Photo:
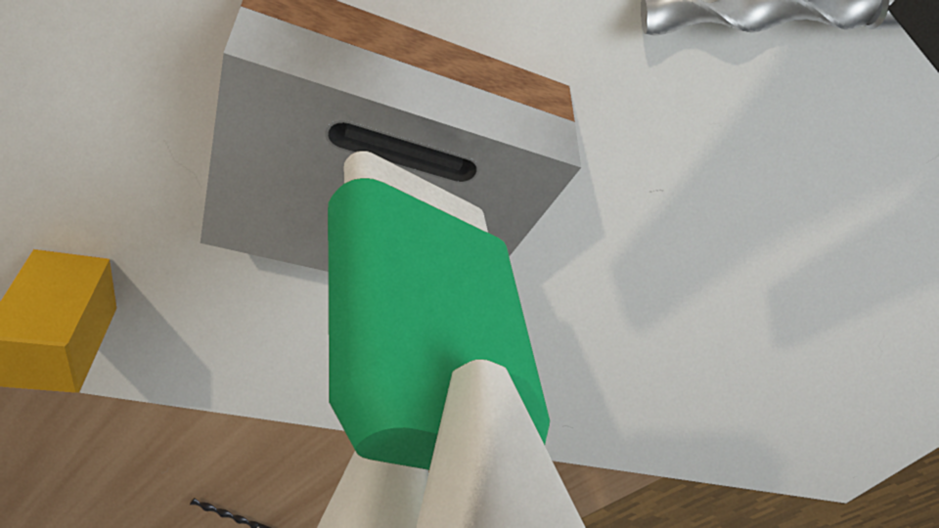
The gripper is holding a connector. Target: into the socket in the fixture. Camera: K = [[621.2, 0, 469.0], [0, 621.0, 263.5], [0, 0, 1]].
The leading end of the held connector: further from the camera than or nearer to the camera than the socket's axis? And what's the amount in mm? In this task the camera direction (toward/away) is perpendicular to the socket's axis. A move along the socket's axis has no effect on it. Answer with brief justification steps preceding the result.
Tip at [418, 192], socket at [404, 153]
Gap along the axis ≈ 12.0 mm
Pushed straight in, it lands at [420, 144]
Its miss has a component of 10.0 px nearer to the camera
Scale that way ≈ 3.81 px/mm
Offset = 10.0 / 3.81 = 2.6 mm
So: Nearer, 2.6 mm
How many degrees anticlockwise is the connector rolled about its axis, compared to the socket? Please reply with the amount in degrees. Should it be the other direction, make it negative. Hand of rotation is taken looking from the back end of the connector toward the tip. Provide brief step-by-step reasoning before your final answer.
Across its tip, its midline runs from [348, 157] to [478, 221]
Matched to the socket, that would run from [337, 176] to [490, 206]
So it's rolled about 18° clockwise
So: -18
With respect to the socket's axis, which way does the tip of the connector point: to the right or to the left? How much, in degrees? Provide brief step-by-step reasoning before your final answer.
Tip at [418, 192]
30 mm back along its center line: [437, 332]
If it were straight, that would be at [409, 341]
The difference has a component of 27.2 px to the right
At about 6.73 px/mm, that's 27.2 / 6.73 = 4.0 mm
Its back end leans asin(4.0 / 30) = 8° that way, so its tip points to the left
So: Left, 8°
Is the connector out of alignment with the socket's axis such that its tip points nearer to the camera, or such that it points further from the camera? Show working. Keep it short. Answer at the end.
If it were straight, the connector would be seen about 48° from end-on
It's seen about 44° from end-on
Its back end leans 48 - 44 = 4° nearer to the camera, so its tip points further from the camera
So: Further
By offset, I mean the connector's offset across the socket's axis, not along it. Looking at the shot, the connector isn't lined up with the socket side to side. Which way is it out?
Right
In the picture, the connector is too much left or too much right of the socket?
Too much right
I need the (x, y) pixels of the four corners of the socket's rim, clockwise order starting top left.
[333, 118], [481, 163], [468, 184], [325, 143]
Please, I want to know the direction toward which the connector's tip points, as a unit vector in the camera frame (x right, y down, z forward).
[-0.15, -0.76, 0.63]
